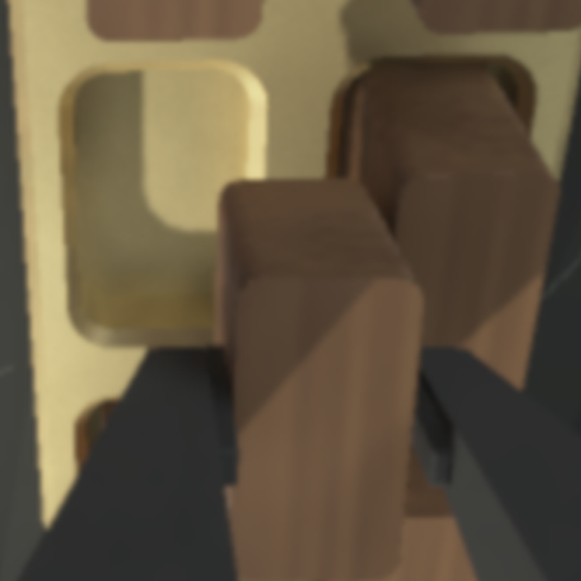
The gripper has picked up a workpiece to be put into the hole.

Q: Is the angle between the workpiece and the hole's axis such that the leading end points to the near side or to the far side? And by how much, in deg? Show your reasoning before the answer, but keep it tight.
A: If it were straight, the workpiece would be seen about 34° from end-on
It's seen about 22° from end-on
Its tail end leans 34 - 22 = 12° to the near side, so its leading end points to the far side
Answer: Far side, 12 degrees
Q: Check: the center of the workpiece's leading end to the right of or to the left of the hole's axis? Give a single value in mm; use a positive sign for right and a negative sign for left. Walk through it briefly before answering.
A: Leading end at (287, 312), hole at (162, 214)
Gap along the axis ≈ 17.4 mm
Pushed straight in, it lands at (272, 245)
Its miss has a component of 103.0 px right
Scale that way ≈ 7.23 px/mm
Offset = 103.0 / 7.23 = 14.2 mm
Answer: 14.2
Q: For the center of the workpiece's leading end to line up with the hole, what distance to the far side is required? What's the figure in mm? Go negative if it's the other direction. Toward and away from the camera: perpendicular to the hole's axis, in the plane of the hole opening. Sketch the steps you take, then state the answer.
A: Leading end at (287, 312), hole at (162, 214)
Gap along the axis ≈ 17.4 mm
Pushed straight in, it lands at (272, 245)
Its miss has a component of 50.5 px to the far side
Scale that way ≈ 6.3 px/mm
Offset = 50.5 / 6.3 = 8.0 mm
Answer: -8.0
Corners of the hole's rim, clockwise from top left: (71, 78), (253, 73), (242, 333), (82, 338)
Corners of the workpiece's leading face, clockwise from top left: (218, 179), (370, 179), (351, 435), (212, 435)
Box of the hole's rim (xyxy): [71, 73, 253, 338]
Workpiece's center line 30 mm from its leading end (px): (314, 411)
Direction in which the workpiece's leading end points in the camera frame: [0.00, -0.42, 0.91]
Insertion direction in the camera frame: [-0.04, -0.59, 0.81]
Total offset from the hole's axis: 16.4 mm
